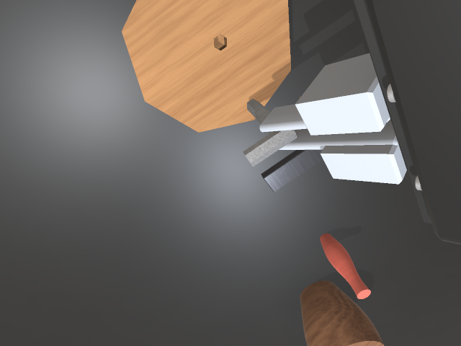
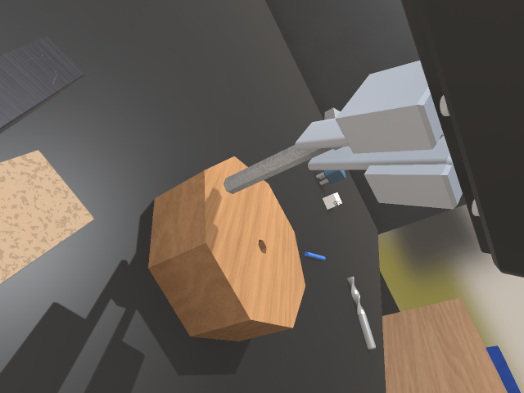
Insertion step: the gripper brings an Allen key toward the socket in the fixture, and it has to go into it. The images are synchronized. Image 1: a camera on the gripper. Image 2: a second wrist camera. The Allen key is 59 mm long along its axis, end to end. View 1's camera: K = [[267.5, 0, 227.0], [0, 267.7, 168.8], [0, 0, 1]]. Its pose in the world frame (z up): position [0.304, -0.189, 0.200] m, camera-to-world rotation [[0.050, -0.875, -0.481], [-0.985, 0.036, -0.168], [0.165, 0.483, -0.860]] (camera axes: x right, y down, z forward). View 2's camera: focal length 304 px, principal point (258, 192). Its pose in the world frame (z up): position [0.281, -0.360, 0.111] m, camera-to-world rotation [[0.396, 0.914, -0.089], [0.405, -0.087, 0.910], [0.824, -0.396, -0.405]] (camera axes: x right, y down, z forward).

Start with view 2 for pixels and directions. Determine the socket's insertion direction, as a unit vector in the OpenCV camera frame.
[-0.82, 0.40, 0.40]
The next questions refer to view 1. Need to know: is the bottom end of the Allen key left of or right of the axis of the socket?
right
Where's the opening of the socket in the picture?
(220, 42)
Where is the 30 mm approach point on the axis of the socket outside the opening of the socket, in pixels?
(229, 47)
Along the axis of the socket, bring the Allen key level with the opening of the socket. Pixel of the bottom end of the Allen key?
(250, 102)
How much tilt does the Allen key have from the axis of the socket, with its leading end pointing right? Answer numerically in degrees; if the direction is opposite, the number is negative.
-0.5
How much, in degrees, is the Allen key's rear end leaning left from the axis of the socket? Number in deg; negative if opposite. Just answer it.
-0.5
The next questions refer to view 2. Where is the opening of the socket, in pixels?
(262, 246)
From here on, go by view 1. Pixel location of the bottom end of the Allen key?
(252, 105)
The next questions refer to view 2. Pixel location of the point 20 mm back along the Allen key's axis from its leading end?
(263, 170)
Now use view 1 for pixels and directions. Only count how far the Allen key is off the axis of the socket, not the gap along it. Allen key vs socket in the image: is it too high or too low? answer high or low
low
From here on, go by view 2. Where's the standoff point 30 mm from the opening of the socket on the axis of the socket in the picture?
(312, 226)
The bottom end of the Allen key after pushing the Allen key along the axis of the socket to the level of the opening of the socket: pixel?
(218, 191)
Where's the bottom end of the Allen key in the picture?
(228, 186)
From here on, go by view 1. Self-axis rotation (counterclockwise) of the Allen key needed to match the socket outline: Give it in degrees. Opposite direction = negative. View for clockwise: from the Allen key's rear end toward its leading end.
-0.5
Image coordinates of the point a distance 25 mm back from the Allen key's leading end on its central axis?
(264, 116)
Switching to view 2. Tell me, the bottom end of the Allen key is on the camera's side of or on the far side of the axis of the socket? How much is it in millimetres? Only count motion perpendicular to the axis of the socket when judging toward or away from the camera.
19.5 mm to the camera's side
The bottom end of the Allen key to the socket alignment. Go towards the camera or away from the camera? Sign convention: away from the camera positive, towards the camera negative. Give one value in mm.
19.5
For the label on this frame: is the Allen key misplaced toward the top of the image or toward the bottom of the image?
Top
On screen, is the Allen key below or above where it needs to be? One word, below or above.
above
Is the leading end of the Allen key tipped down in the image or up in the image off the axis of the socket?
up
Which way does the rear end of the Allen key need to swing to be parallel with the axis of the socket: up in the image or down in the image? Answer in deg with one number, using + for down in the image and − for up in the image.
-2.0
